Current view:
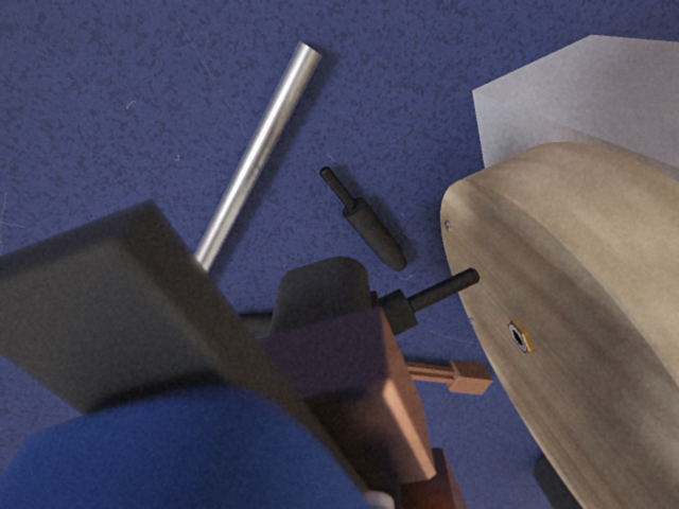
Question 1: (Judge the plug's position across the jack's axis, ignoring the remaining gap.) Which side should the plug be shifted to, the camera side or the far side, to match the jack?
The far side, 25.8 mm.

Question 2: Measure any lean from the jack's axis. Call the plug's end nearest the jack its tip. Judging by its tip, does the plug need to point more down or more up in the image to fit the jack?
down

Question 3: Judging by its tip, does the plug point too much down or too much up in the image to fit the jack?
up

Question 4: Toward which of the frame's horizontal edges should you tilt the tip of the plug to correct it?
Toward the bottom edge

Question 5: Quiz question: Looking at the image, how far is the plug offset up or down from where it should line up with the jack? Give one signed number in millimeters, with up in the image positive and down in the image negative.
+18.6 mm

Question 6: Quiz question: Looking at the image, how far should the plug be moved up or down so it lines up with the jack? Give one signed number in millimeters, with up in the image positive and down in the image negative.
-18.6 mm
